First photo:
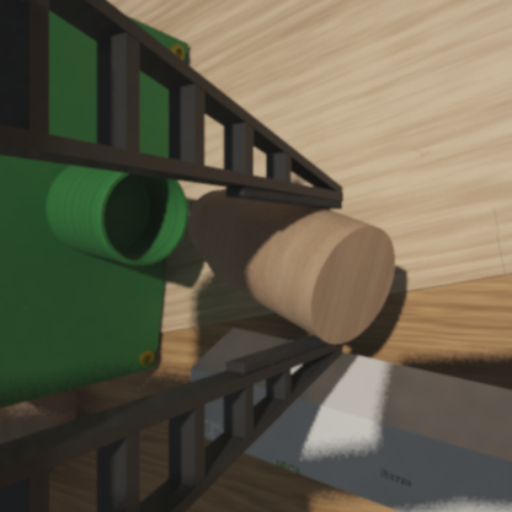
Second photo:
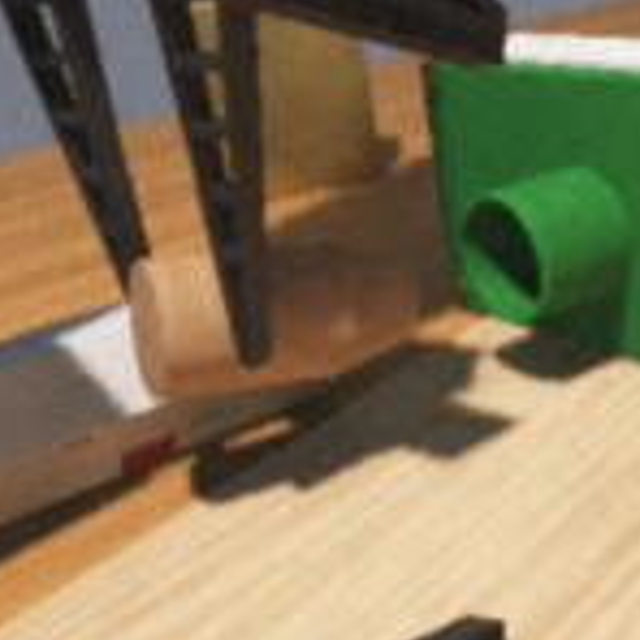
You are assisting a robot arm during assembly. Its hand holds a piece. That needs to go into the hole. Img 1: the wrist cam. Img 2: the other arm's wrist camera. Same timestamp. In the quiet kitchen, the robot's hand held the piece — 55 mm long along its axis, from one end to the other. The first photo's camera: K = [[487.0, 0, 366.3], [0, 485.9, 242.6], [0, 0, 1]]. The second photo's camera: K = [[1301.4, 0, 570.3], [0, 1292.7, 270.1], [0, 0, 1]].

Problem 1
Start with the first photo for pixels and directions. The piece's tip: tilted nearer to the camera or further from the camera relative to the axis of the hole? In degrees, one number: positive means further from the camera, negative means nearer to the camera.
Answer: 8
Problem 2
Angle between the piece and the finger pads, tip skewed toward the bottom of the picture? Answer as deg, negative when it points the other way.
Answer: -17
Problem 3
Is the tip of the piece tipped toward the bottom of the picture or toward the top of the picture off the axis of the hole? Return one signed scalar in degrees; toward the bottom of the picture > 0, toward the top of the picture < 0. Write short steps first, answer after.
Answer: Tip at [215, 219]
50 mm back along its center line: [340, 278]
If it were straight, that would be at [365, 244]
The difference has a component of 36.6 px toward the bottom of the picture
At about 4.21 px/mm, that's 36.6 / 4.21 = 8.7 mm
Its tail end leans asin(8.7 / 50) = 10° that way, so its tip points toward the top of the picture
Final answer: -10
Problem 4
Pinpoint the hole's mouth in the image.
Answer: [148, 216]
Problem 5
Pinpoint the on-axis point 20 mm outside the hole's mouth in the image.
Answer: [192, 224]
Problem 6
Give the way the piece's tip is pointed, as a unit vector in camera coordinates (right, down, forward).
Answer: [-0.76, -0.30, 0.58]
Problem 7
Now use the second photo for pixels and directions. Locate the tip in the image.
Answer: [403, 299]
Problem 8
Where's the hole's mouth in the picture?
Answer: [500, 260]
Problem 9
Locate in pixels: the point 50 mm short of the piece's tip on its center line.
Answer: [172, 328]
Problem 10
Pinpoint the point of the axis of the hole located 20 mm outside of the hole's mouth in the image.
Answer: [430, 285]
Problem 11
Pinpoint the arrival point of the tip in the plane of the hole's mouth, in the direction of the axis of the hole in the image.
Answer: [506, 262]
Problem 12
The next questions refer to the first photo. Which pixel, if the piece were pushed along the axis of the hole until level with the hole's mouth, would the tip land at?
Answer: [149, 208]
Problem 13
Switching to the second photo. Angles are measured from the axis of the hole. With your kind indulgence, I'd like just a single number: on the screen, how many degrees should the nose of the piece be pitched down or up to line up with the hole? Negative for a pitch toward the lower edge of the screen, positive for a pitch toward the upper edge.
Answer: +11°
